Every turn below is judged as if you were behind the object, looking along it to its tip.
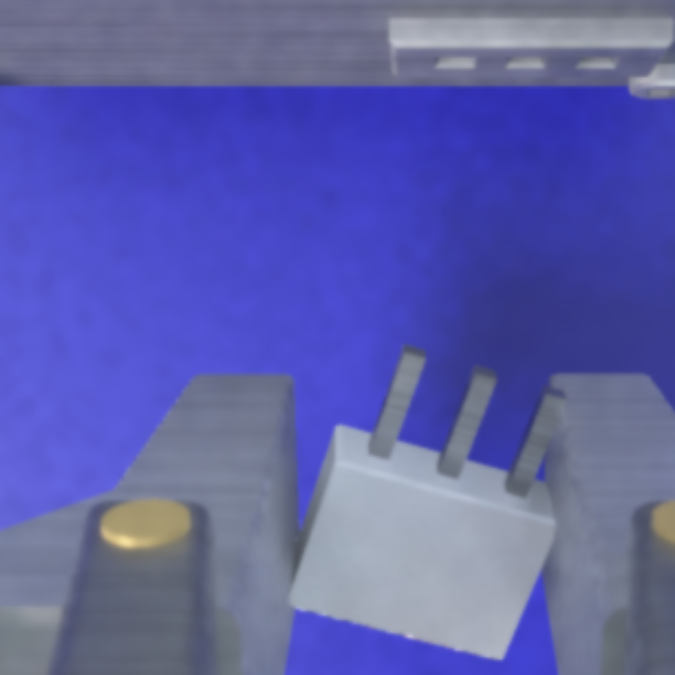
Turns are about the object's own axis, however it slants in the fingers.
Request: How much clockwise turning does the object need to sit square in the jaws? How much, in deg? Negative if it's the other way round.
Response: -2

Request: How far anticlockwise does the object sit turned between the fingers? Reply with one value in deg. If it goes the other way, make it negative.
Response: -2

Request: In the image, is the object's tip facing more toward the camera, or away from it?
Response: Toward
